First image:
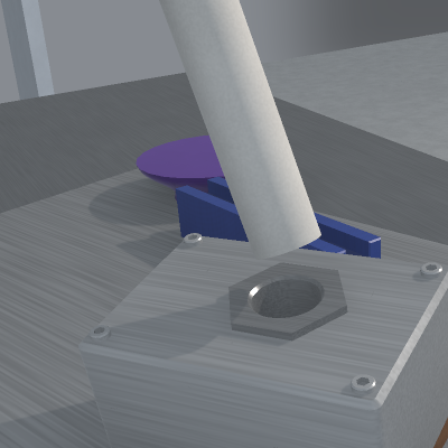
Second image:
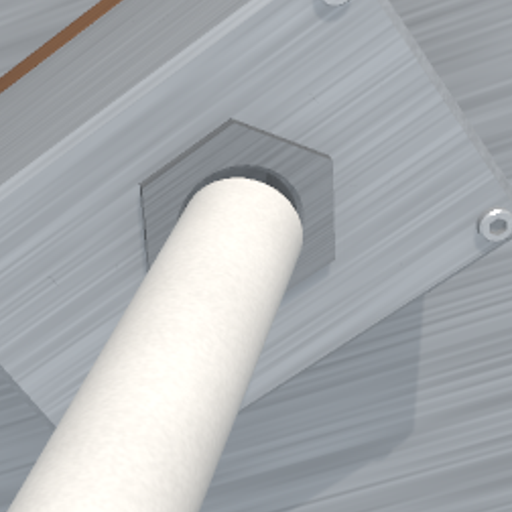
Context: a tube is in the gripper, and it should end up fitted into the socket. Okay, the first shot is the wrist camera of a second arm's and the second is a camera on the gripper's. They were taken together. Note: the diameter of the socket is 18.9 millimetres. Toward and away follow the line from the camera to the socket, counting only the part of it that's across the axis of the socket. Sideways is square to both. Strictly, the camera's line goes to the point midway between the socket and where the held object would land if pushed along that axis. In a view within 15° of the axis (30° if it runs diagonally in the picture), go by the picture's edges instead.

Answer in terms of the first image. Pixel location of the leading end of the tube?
[288, 246]

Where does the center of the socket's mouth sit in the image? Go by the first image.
[285, 295]

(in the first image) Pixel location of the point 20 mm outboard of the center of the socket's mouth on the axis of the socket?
[275, 229]

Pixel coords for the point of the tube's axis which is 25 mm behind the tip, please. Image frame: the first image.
[254, 154]

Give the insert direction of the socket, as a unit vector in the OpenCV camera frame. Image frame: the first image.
[0.15, 0.80, 0.57]

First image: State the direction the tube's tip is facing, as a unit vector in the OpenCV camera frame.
[0.35, 0.91, 0.23]

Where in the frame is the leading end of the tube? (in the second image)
[241, 233]

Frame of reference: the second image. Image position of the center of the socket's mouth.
[239, 224]

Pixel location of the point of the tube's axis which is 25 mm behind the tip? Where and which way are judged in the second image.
[203, 310]

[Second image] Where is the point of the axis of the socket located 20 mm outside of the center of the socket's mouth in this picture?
[269, 278]

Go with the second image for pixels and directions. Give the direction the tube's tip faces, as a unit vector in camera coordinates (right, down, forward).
[0.40, -0.45, 0.80]

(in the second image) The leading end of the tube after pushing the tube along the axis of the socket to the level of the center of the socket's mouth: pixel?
[223, 202]

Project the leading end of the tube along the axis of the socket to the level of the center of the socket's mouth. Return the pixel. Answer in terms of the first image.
[293, 286]

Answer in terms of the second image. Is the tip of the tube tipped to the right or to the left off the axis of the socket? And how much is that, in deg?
22° right

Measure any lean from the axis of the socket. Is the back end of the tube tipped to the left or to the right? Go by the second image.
left

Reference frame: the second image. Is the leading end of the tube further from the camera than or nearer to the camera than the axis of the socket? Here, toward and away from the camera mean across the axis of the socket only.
Nearer

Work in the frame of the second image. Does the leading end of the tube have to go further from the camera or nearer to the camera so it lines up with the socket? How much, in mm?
4.8 mm further
